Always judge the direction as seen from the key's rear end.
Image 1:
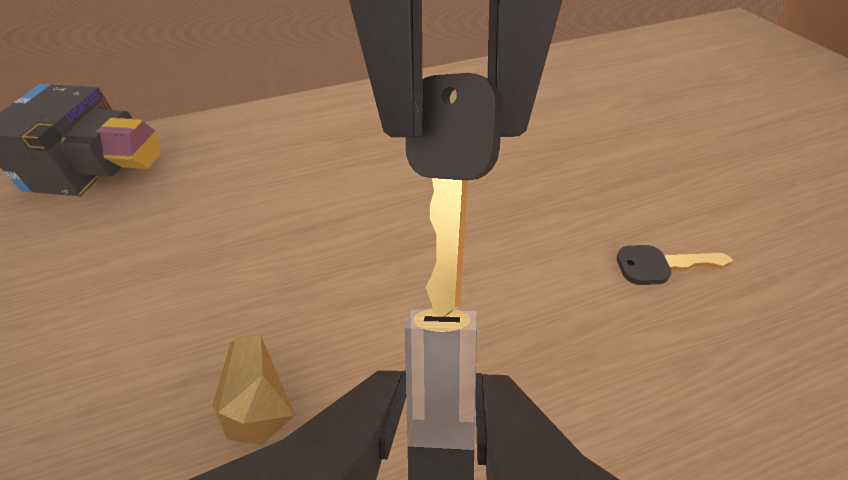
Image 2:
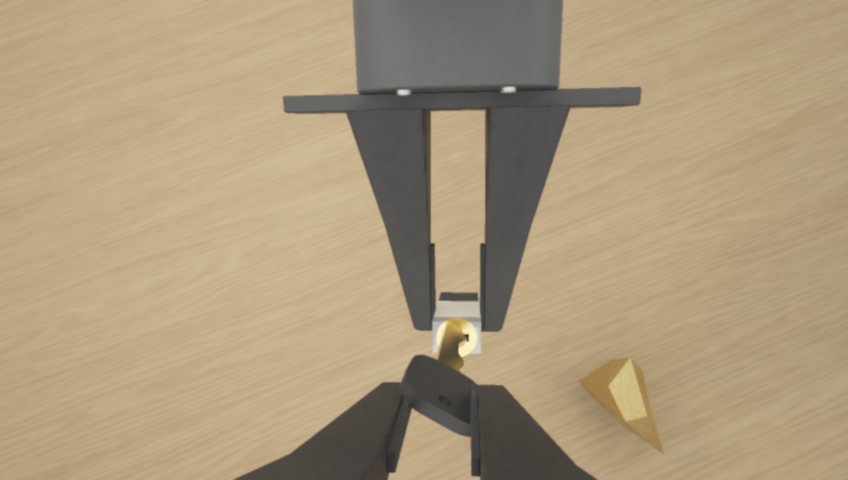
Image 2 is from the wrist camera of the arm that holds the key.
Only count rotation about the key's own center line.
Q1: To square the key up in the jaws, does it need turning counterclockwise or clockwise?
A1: Counterclockwise
